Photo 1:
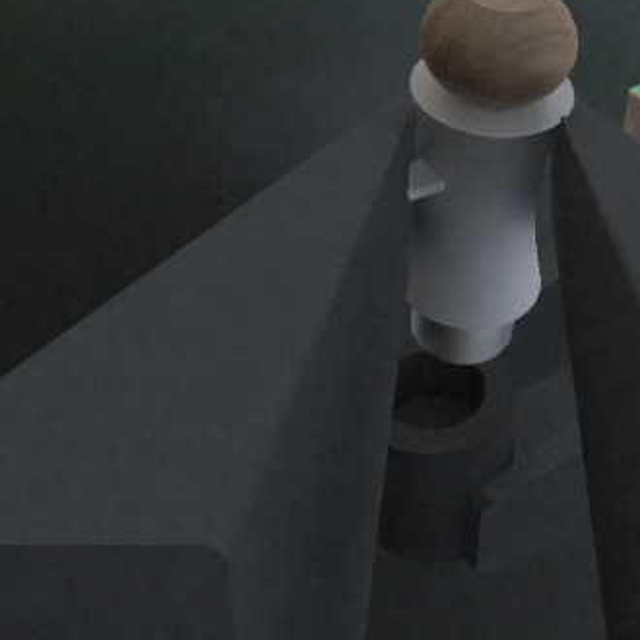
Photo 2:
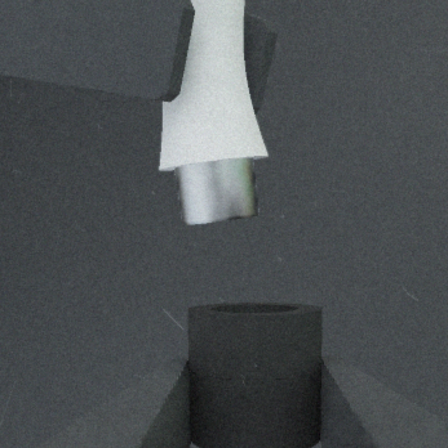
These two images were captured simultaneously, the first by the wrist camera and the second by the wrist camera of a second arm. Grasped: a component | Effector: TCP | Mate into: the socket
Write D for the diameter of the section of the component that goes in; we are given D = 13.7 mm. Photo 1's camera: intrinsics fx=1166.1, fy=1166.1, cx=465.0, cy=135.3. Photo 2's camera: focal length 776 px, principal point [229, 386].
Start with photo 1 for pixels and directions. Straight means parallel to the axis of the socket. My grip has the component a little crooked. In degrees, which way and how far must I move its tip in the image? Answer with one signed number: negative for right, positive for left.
-6°

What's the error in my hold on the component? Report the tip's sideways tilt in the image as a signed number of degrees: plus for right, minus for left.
-6°

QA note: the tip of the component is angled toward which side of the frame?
Left

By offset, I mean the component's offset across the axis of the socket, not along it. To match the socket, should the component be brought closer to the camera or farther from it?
Farther

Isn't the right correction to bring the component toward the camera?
No

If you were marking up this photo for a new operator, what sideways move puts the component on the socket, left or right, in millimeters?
Left, 4.3 mm

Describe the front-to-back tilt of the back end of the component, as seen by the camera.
Leaning toward the camera

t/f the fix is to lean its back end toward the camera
false
